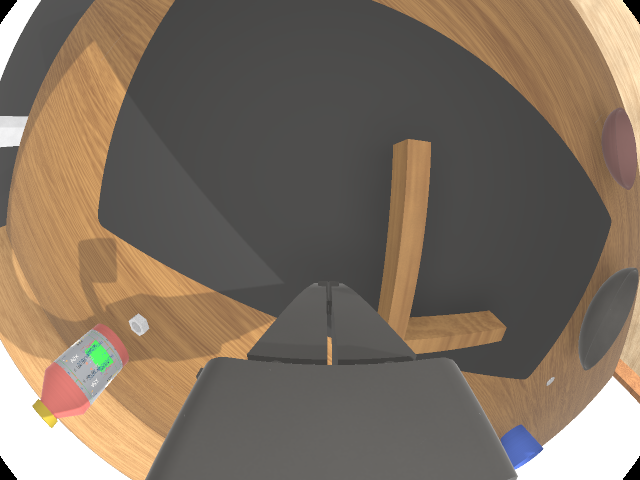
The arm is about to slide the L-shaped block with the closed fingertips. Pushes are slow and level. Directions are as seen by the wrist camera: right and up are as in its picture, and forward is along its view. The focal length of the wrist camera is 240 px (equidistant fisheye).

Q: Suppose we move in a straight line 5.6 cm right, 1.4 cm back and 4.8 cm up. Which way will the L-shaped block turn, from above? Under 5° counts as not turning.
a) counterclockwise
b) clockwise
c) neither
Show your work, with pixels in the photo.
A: The push goes from (328, 287) to (414, 216).
In the photo, it goes mostly right.
The center of mass is at (426, 291).
The push's line passes above the center of mass.
Pushing right, above the center of mass, turns it clockwise.
Answer: b
